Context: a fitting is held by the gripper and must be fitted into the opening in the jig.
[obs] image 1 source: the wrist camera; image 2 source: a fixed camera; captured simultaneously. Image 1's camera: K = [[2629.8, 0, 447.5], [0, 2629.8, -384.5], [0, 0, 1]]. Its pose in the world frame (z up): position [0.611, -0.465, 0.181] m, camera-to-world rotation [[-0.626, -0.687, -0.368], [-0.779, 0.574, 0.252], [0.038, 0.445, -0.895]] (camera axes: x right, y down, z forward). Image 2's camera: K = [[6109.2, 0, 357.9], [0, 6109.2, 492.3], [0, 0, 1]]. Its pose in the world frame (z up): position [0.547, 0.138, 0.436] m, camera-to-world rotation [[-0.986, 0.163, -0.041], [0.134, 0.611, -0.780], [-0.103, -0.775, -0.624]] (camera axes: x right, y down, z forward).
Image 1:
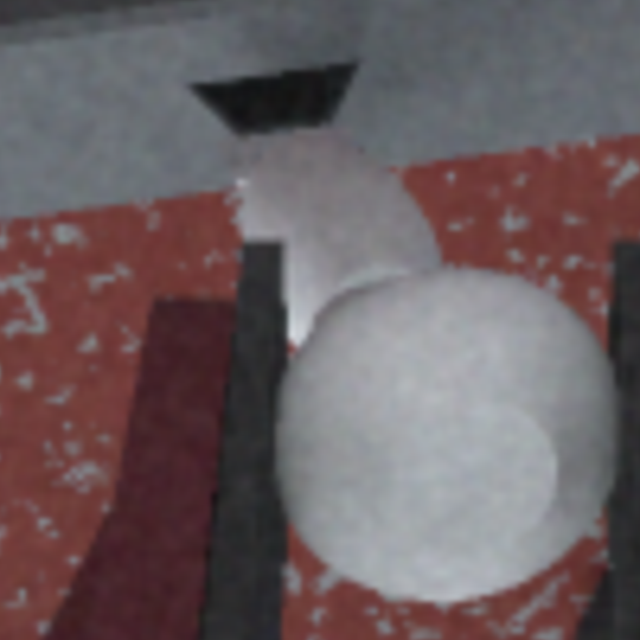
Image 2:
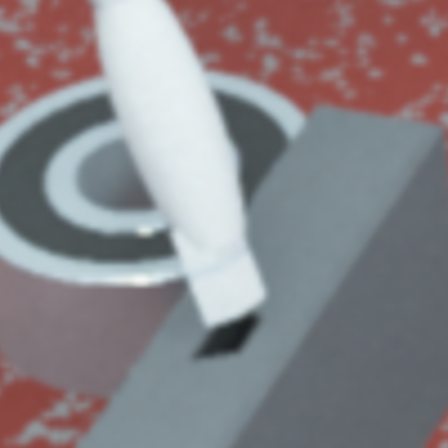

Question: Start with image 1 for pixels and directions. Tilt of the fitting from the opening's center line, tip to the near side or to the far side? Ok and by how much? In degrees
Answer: 24 deg to the far side
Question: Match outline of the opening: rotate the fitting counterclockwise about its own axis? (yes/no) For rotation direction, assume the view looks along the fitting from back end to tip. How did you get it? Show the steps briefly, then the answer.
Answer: Across its tip, its midline runs from (219, 162) to (345, 148)
Matched to the opening, that would run from (221, 170) to (343, 140)
So it's rolled about 8° clockwise
Answer: yes
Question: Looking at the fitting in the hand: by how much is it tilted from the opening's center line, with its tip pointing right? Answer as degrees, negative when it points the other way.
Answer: -9
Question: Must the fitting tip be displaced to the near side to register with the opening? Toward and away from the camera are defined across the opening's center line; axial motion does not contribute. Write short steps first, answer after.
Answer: Image 1: tip at (282, 155), opening at (279, 102)
Image 2: tip at (241, 308), opening at (231, 332)
Let g be the gap along the axis, d the offset away from image 1's camera, and s the offset to the right in image 1
s ≈ 0.3 mm
In image 1 it looks 3.5 mm out along the axis: 0.6 g + 0.8 d = 3.5
In image 2 it looks 2.4 mm out along the axis: 0.8 g - 0.39 d + 0.46 s = 2.4
Solving: g = 3.6 mm, d = 1.7 mm
Answer: yes
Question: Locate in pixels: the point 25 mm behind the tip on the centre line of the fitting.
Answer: (346, 262)
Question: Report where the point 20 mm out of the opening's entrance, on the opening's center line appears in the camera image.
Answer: (272, 303)
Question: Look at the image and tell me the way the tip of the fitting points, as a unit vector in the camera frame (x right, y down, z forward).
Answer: [-0.21, -0.04, 0.98]
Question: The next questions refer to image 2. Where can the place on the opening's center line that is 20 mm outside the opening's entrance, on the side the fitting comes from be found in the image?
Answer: (209, 184)
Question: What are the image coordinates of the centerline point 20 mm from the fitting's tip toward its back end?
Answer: (177, 138)
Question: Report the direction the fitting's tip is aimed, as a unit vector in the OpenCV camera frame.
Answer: [0.34, 0.90, 0.27]
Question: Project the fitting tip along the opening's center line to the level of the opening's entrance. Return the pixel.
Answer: (245, 334)
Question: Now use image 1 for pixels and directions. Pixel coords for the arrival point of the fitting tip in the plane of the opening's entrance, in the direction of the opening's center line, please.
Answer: (283, 121)
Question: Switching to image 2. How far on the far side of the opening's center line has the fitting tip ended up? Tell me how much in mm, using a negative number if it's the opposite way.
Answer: -0.8
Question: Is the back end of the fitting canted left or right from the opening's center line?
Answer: left
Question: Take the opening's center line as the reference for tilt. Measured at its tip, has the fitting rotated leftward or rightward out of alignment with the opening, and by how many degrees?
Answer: Rightward, 12°
